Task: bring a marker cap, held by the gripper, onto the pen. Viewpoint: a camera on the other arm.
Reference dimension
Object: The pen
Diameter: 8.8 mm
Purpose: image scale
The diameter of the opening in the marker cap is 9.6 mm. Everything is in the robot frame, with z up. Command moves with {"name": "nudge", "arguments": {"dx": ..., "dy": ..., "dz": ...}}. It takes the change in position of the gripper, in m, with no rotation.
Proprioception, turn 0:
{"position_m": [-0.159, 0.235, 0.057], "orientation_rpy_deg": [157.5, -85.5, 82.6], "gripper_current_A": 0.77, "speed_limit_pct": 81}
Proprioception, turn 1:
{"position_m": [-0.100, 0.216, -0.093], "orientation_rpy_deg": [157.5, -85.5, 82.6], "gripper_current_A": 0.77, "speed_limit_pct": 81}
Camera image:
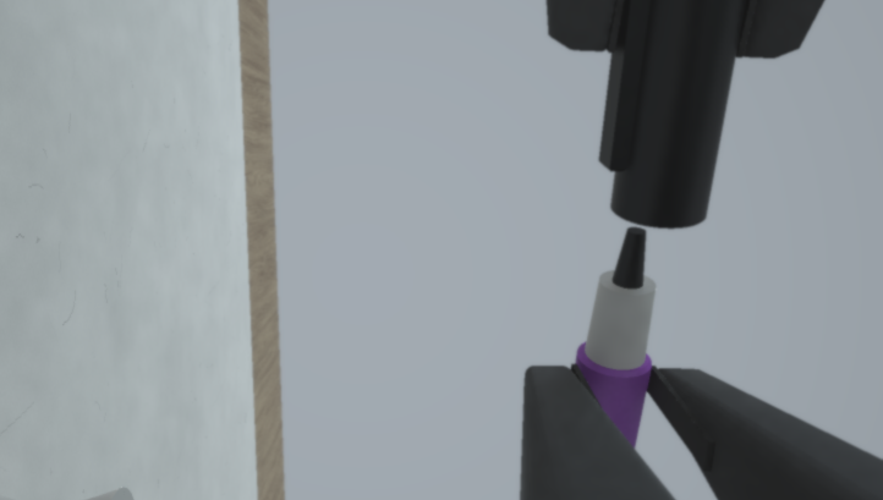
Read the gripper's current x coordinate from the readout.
-0.100
